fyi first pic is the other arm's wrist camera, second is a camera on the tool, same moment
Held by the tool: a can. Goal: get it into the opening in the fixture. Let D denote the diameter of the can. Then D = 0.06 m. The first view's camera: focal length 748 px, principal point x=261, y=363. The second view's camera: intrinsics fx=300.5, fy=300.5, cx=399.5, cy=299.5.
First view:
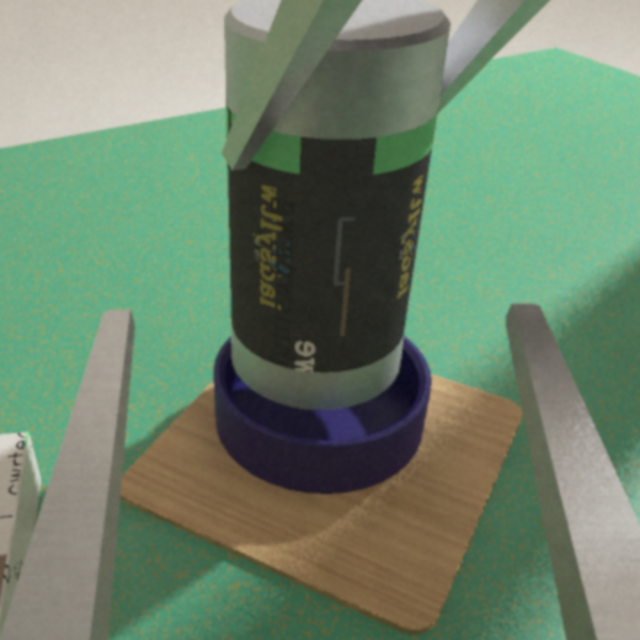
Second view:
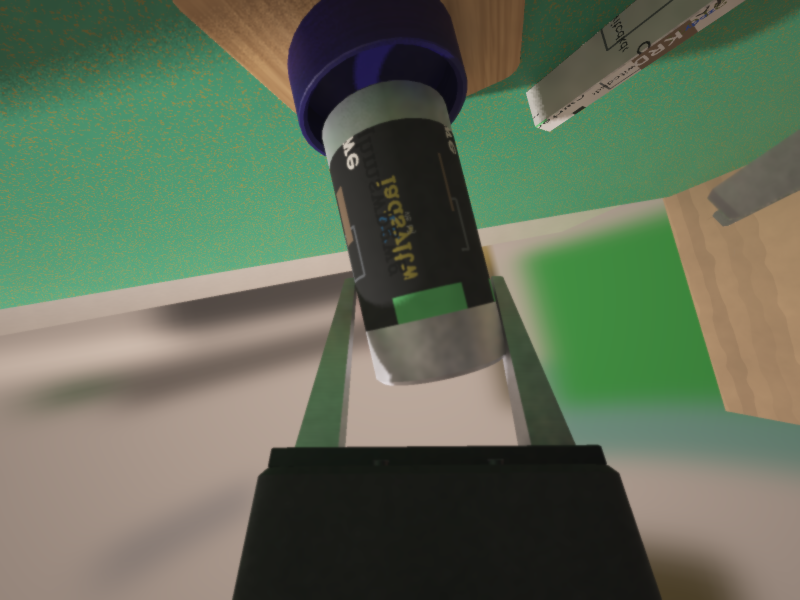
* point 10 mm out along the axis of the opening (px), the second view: x=389, y=138
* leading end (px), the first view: x=315, y=358
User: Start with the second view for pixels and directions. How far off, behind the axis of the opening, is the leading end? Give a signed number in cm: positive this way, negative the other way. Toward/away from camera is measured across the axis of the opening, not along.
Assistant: 0.42
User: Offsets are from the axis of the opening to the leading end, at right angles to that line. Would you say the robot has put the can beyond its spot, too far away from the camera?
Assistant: Yes
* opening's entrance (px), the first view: x=321, y=368
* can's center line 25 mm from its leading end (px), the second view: x=396, y=176
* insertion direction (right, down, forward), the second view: [-0.23, -0.97, 0.06]
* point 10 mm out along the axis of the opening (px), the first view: x=323, y=346
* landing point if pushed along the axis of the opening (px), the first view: x=314, y=362
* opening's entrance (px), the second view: x=384, y=118
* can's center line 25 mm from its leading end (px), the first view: x=318, y=300
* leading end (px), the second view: x=384, y=127
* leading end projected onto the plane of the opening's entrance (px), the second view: x=383, y=124
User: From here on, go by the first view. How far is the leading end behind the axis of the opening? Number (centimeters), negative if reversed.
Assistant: 0.35
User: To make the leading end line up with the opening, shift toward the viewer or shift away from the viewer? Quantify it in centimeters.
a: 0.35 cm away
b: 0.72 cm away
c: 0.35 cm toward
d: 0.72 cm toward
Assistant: c
